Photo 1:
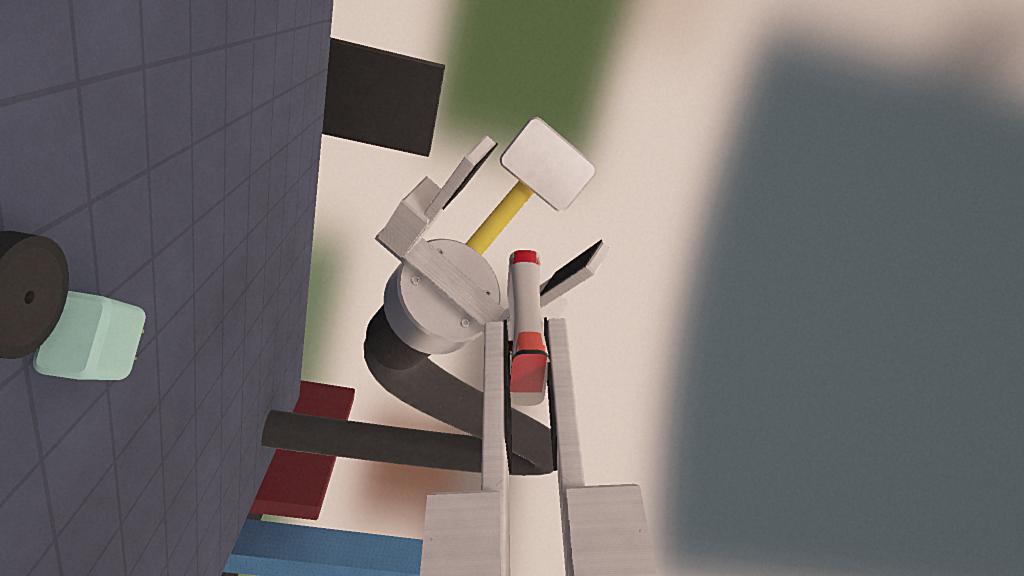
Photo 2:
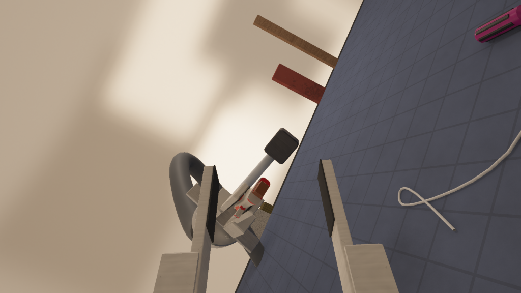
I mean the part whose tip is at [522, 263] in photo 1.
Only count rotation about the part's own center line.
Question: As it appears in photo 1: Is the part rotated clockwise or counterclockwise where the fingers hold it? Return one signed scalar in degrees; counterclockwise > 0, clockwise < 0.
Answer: -7
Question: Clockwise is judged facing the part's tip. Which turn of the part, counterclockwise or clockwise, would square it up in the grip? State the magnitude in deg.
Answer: clockwise, 7°
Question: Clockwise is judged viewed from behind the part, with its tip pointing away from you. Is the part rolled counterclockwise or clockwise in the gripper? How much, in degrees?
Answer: clockwise, 7°
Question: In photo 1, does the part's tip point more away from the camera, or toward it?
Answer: away
